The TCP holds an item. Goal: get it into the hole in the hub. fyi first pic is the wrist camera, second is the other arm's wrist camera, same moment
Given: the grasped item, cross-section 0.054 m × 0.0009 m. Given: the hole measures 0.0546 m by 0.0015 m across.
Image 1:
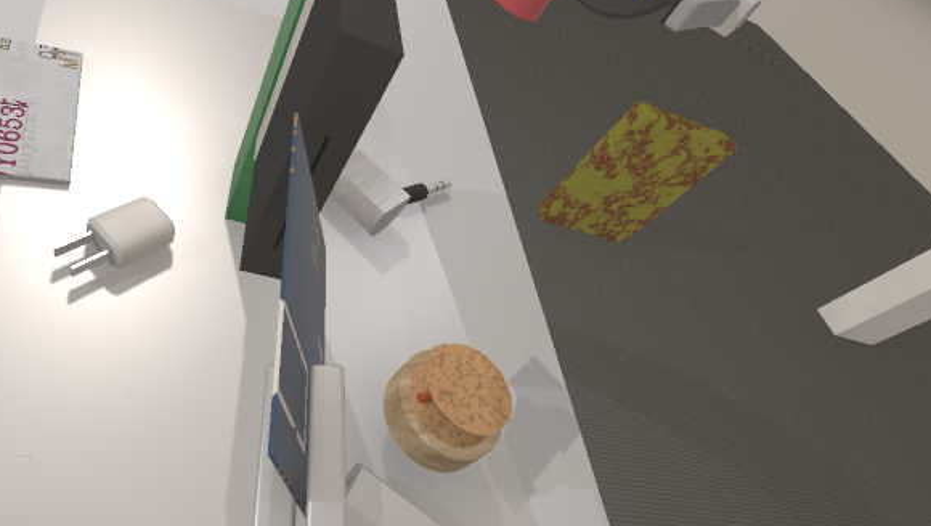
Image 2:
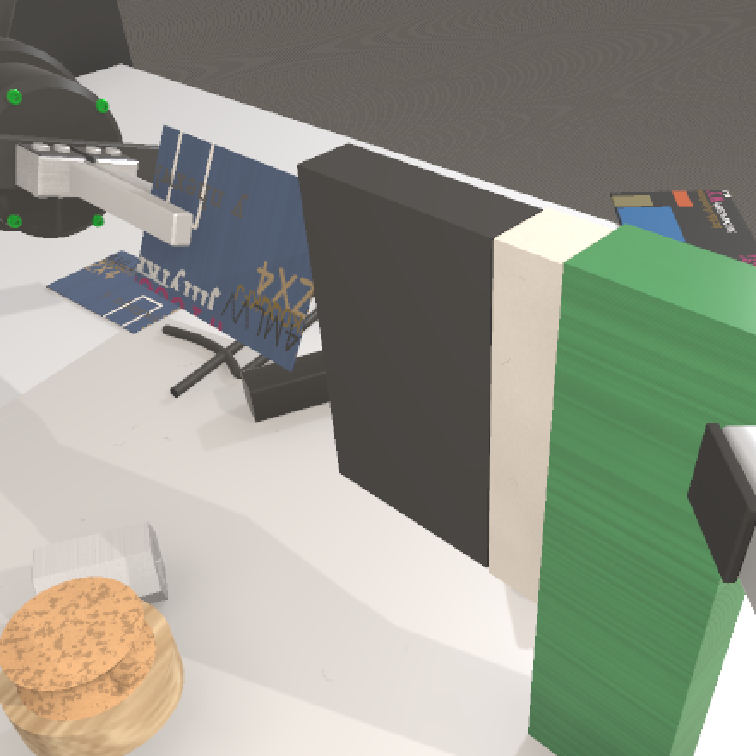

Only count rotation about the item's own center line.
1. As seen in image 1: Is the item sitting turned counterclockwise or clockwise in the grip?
Counterclockwise
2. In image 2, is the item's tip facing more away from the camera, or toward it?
Toward
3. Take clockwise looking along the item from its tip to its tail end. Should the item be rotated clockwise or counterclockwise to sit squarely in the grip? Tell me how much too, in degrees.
Counterclockwise, 8°
